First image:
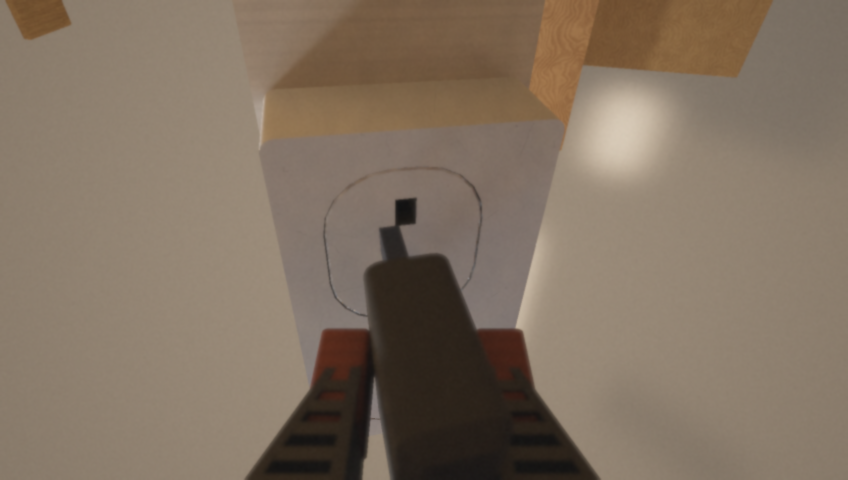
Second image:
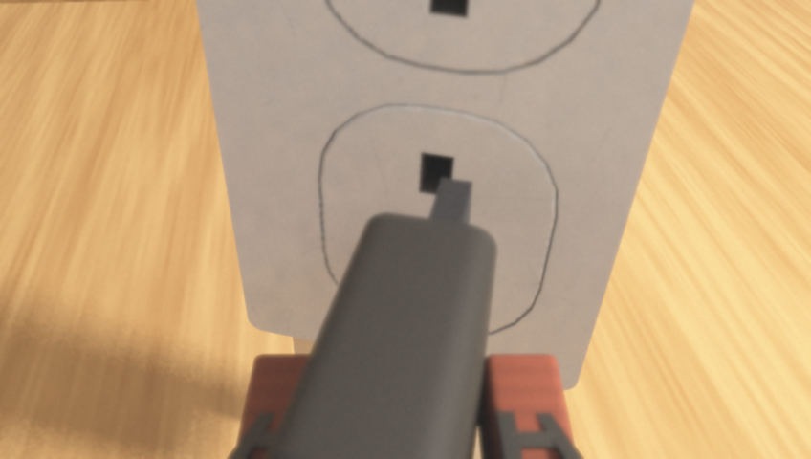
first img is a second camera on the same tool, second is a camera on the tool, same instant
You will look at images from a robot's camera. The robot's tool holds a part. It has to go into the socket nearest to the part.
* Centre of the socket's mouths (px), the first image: (405, 251)
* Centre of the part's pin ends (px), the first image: (391, 276)
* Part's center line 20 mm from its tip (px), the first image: (410, 350)
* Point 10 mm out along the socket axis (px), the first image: (414, 282)
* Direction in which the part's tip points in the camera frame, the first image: [-0.22, -0.63, 0.74]
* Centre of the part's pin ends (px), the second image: (452, 259)
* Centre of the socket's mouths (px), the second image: (431, 235)
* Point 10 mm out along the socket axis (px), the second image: (417, 280)
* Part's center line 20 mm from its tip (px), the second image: (424, 369)
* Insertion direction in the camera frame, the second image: [0.22, -0.62, 0.75]
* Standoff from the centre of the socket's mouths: 6 mm
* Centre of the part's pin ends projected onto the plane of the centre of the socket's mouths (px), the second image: (459, 232)
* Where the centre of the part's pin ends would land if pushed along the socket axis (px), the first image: (387, 258)
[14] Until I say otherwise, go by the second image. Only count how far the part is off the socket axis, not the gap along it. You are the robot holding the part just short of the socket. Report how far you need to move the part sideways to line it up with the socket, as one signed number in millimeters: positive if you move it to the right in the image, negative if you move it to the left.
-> -4 mm
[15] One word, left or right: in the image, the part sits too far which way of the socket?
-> right
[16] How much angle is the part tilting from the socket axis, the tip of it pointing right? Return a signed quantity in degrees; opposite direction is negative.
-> 0
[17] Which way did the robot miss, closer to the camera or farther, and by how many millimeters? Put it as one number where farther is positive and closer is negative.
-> -2 mm
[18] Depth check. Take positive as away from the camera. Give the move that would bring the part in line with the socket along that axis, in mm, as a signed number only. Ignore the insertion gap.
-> +2
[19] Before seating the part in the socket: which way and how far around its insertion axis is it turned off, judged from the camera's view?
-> counterclockwise 2°
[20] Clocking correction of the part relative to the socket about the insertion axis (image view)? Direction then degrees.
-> CW 2 deg
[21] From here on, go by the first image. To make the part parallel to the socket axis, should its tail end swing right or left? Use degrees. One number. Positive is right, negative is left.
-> 0
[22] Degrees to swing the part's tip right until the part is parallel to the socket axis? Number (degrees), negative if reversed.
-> 0
